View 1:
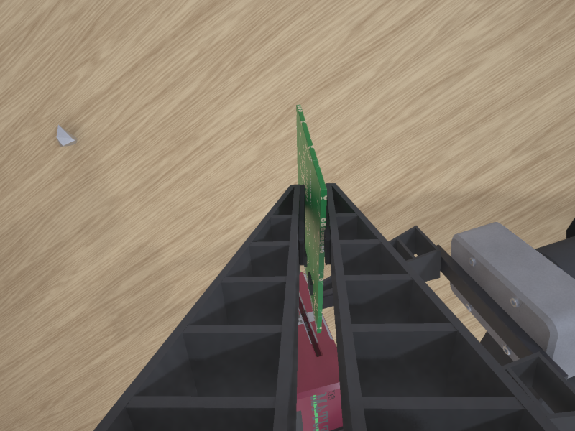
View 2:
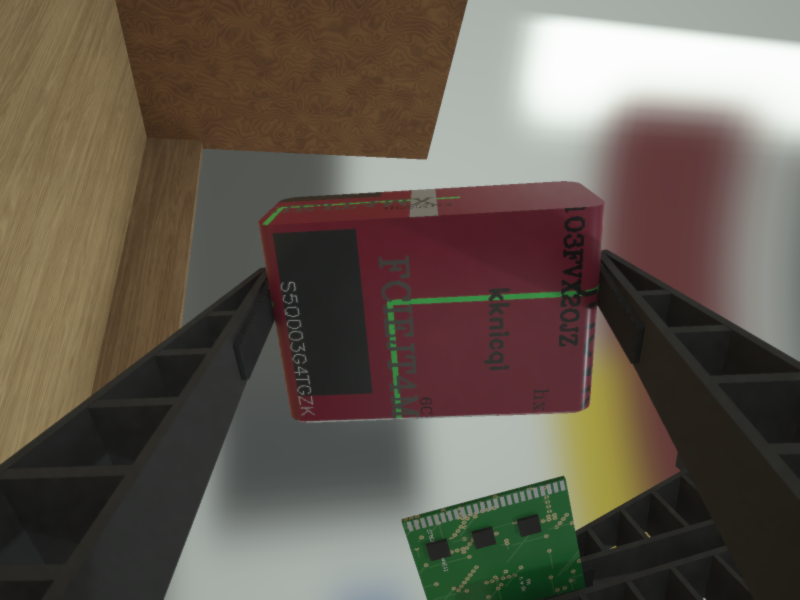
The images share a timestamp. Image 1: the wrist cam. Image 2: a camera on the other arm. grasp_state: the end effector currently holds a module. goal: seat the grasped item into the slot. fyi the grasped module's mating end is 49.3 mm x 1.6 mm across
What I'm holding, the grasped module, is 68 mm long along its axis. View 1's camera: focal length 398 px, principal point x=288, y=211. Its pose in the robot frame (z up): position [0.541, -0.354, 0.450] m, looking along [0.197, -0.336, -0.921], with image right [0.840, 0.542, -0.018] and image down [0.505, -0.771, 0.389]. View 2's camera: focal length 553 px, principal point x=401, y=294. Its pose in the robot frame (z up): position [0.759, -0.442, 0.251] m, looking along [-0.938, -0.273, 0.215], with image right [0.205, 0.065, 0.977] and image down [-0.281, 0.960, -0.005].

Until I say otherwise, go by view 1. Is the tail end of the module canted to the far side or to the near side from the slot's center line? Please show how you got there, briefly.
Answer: Leading end at x=308, y=281
50 mm back along its center line: x=309, y=187
If it were straight, that would be at x=300, y=173
The difference has a component of 11.5 px to the near side
At about 1.3 px/mm, that's 11.5 / 1.3 = 8.8 mm
Its tail end leans asin(8.8 / 50) = 10° that way, so its leading end points to the far side
Final answer: Near side

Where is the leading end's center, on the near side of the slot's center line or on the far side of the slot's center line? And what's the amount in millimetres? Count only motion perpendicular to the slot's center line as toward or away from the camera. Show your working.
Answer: View 1: leading end at x=308, y=281, slot at x=304, y=315
View 2: leading end at x=482, y=498, slot at x=427, y=401
Let g be the gap along the axis, d the offset away from view 1's camera, and s the offset to the right in view 1
s ≈ 3.3 mm
In view 1 it looks 13.5 mm out along the axis: 0.7 g + 0.72 d - 0.01 s = 13.5
In view 2 it looks 14.6 mm across the axis (right is positive): -0.98 d + 0.19 s = 14.6
Solving: g = 34.0 mm, d = -14.3 mm
Final answer: 14.3 mm to the near side

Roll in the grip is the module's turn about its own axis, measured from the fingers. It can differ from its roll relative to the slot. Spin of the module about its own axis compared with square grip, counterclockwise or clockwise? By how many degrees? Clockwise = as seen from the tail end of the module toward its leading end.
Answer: 8° counterclockwise

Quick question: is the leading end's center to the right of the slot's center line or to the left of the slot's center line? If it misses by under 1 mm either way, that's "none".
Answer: Right

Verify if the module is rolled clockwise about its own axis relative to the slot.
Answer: Yes

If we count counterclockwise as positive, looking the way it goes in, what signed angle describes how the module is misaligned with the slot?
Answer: -7°

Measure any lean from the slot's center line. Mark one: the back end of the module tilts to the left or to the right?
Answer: right
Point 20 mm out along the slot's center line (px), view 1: x=301, y=284
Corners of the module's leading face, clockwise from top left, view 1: x=299, y=241, x=302, y=240, x=321, y=332, x=316, y=332
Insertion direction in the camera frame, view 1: [0.08, 0.85, 0.51]
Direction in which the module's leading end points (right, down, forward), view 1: [0.03, 0.75, 0.66]
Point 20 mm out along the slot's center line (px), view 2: x=430, y=461
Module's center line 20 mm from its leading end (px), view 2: x=495, y=549
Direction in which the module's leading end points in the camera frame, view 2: [-0.25, -0.90, -0.36]
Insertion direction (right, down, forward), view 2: [-0.07, -0.92, -0.38]
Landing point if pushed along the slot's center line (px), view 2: x=481, y=400
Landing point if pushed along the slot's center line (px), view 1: x=313, y=337

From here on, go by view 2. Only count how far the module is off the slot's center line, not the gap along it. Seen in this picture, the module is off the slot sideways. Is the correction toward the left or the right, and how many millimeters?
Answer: Toward the left, 14.6 mm
